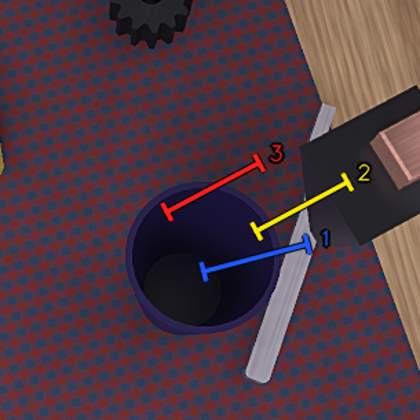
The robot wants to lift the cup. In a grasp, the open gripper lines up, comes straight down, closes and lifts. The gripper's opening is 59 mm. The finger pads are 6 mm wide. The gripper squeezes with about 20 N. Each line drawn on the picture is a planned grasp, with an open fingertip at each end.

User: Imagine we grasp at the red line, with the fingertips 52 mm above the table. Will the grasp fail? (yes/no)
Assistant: yes
